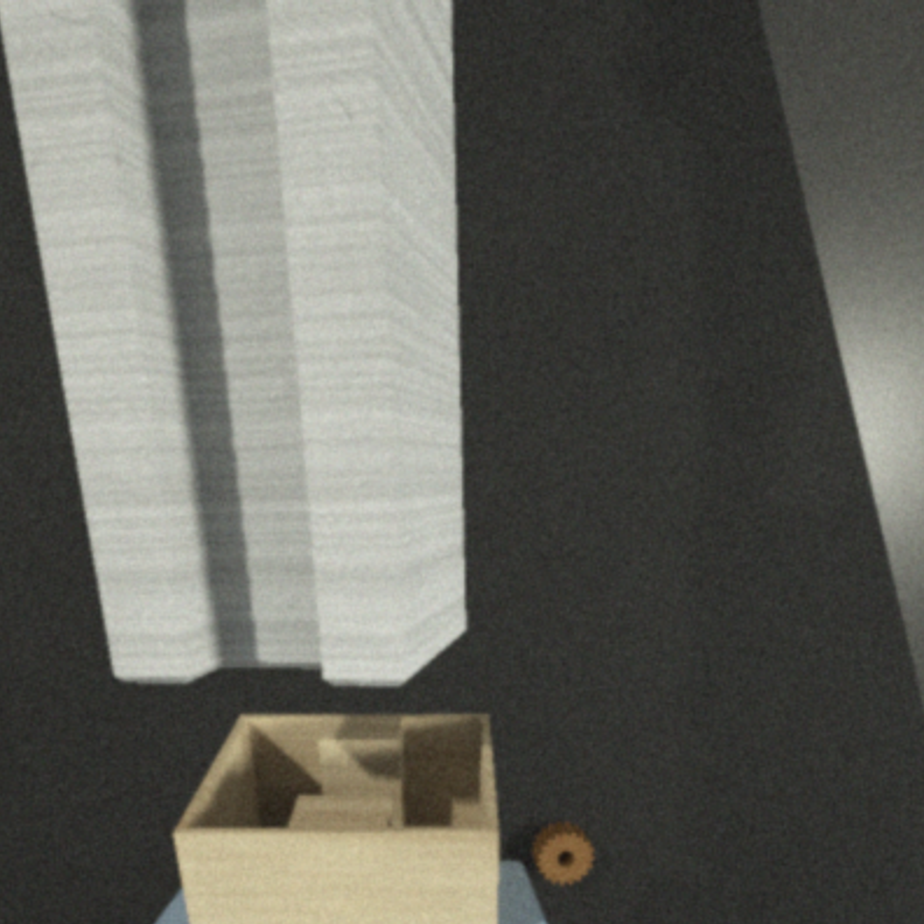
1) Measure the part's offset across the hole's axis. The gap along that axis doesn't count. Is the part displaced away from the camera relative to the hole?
No
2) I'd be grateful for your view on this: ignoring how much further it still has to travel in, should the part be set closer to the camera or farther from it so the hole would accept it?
farther
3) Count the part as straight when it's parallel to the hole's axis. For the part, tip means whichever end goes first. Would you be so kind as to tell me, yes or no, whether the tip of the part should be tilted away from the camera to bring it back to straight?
Yes
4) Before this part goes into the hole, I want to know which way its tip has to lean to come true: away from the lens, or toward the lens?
Away from the lens
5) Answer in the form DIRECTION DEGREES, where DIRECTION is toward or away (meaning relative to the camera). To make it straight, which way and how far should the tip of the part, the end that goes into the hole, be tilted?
away 7
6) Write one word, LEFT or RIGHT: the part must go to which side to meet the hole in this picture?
RIGHT
